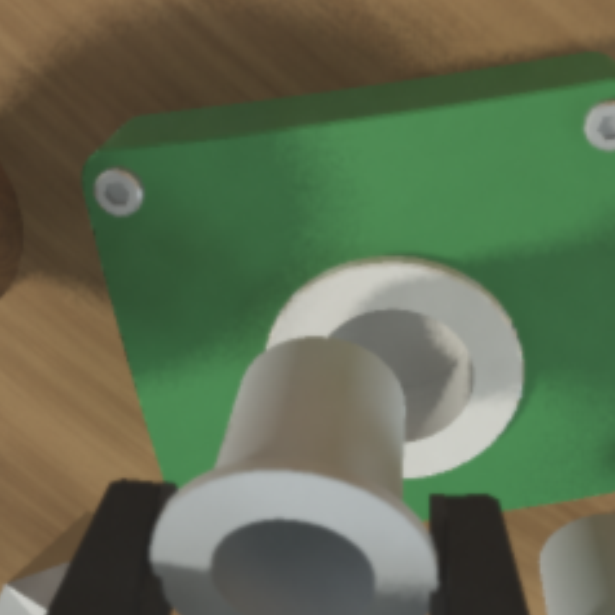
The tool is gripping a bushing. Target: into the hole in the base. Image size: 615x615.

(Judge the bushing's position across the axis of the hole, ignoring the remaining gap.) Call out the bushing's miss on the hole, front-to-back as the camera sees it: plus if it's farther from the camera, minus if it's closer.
-1.7 mm
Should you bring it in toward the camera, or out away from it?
Out away from it
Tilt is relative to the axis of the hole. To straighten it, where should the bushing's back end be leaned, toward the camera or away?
It should be leaned toward the camera.
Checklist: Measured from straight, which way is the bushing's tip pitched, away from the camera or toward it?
The tip is pitched 2° toward the camera.
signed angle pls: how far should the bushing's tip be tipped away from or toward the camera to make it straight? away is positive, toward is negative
+2°
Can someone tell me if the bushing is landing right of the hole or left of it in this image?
It's landing left of it.
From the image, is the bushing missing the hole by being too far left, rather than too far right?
Yes
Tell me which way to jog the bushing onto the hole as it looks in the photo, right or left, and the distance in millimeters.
Right, 8.4 millimeters
